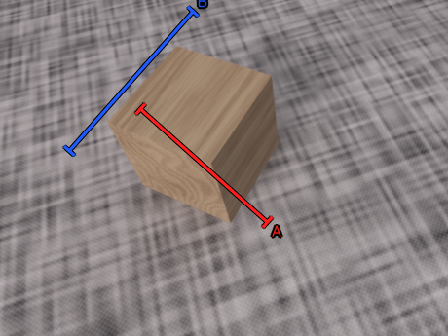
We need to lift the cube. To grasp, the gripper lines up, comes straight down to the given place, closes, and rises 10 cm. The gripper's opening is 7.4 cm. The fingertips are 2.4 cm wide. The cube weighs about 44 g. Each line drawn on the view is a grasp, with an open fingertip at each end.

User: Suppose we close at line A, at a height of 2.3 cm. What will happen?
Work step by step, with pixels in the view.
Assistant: Open fingertips: [140, 109] and [267, 222]
Way in: clear.
The fingers overlap it by 1.9 cm from their tips.
Width at the pads: 4.8 cm
Once gripped, the pads press on it about 10° from head-on.
Weight: about 44 g
Center of mass: [203, 133], 1.1 cm horizontally from the middle of where it's gripped
The pads can hold that.
Answer: It's held firmly, and lifts cleanly.
